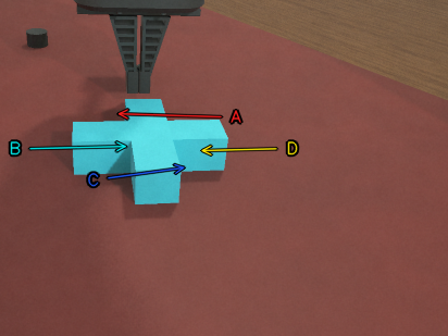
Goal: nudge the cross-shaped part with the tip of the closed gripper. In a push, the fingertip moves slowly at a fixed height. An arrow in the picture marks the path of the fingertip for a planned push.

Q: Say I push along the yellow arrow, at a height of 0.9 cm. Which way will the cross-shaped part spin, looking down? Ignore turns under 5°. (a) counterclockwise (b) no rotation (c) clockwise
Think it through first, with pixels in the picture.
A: The push goes from (276, 148) to (202, 150).
In the picture, it goes mostly left.
The center of mass is at (149, 146). Projected to the push's height, it's at (149, 151).
The push's line passes through the center of mass.
Pushing left, through the center of mass, slides it with almost no turn.
Answer: b
